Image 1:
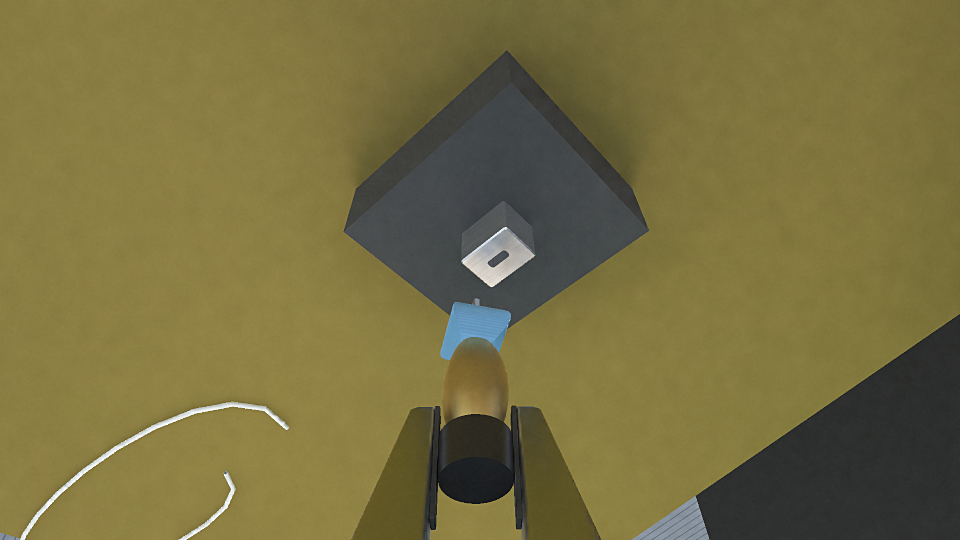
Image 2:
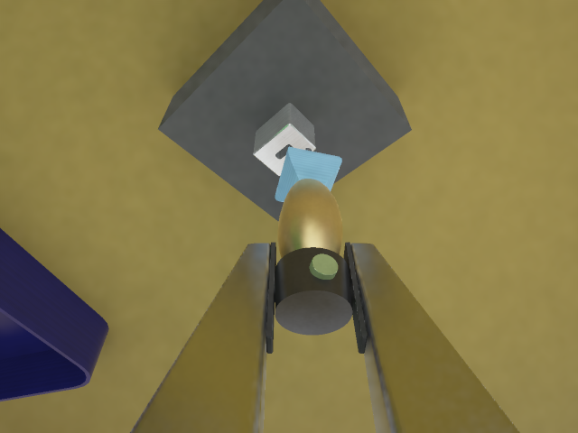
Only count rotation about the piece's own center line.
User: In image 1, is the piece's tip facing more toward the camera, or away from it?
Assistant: Away
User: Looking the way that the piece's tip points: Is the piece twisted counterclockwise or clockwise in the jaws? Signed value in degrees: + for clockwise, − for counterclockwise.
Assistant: 13
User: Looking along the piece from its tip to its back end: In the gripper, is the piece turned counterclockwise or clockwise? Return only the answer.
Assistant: Counterclockwise
